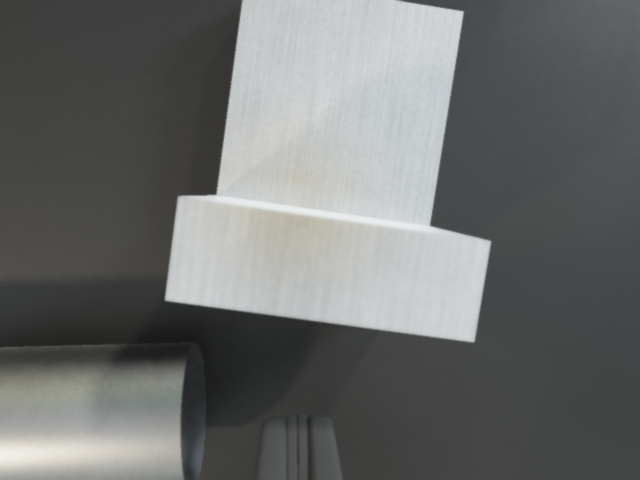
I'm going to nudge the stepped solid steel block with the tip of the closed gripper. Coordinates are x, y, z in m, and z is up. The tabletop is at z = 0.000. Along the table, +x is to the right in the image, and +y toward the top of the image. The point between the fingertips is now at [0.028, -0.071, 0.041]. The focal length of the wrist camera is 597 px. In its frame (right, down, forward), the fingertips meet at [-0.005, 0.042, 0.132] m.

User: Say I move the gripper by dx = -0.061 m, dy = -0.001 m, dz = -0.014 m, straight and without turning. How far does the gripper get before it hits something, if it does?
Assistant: About 0.021 m
